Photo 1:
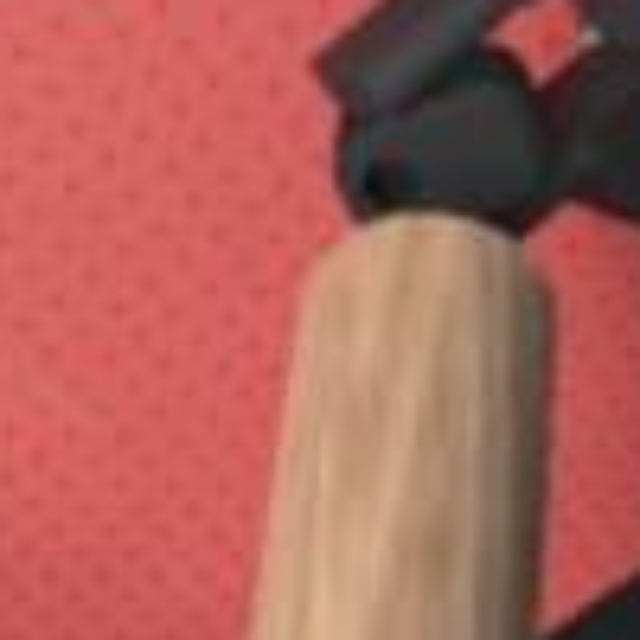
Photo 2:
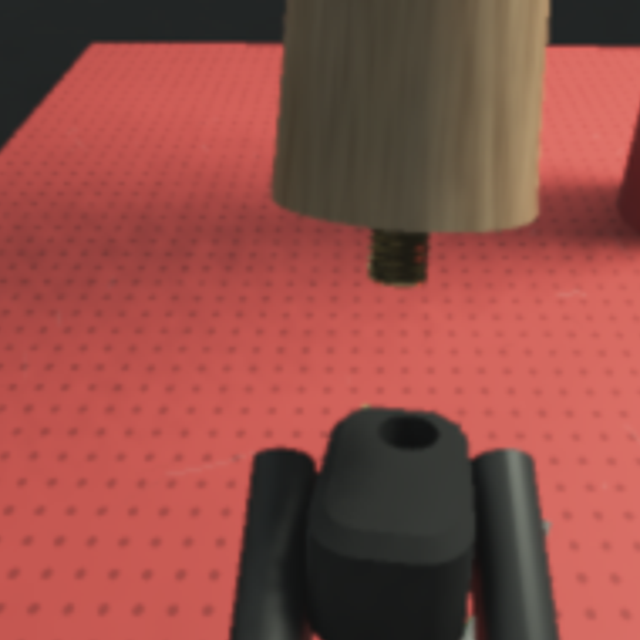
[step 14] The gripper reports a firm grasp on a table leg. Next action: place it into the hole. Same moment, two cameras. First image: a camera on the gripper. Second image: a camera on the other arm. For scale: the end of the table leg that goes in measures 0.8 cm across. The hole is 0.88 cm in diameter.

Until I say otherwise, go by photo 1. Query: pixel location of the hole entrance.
[391, 185]
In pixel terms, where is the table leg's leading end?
[433, 282]
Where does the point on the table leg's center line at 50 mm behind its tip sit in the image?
[404, 551]
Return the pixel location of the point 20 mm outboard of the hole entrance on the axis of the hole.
[389, 259]
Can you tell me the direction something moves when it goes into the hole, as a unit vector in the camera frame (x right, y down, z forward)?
[0.06, -0.65, 0.76]
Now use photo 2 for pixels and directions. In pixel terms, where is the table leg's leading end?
[396, 278]
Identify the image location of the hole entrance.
[408, 432]
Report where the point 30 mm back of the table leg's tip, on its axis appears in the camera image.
[414, 36]
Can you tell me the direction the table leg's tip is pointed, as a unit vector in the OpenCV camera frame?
[-0.06, 0.98, 0.19]
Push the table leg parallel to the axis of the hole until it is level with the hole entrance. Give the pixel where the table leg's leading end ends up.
[388, 452]
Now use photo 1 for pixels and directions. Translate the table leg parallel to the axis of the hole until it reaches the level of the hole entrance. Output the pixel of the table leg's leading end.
[432, 186]
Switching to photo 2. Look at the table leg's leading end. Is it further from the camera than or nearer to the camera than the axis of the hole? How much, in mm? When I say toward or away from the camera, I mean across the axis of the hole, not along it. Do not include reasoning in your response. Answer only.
Nearer, 5 mm
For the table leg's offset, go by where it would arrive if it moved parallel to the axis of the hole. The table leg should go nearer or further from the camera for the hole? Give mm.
Further, 5 mm.
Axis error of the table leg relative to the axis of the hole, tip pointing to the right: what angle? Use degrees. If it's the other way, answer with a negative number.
-1
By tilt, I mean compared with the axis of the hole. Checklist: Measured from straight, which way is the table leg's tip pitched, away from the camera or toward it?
The tip is pitched 4° toward the camera.
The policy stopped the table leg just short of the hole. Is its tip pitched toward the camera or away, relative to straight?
Its tip is pitched toward the camera.
